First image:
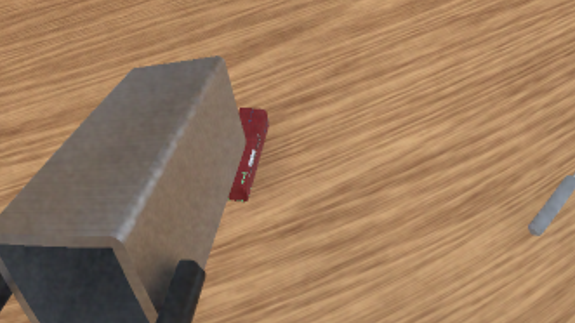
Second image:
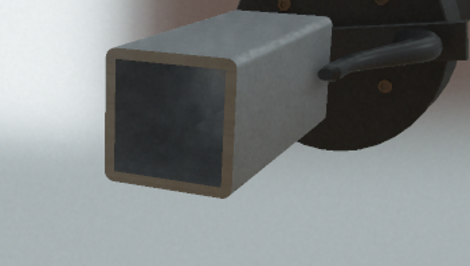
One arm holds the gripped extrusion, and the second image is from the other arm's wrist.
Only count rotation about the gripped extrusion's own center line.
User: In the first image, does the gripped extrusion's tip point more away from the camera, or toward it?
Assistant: Away

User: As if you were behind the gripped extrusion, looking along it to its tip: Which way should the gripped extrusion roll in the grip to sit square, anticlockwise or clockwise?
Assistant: Clockwise

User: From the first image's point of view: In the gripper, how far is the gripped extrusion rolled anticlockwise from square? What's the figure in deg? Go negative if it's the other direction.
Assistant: 7

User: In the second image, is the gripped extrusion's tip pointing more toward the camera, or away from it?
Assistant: Toward
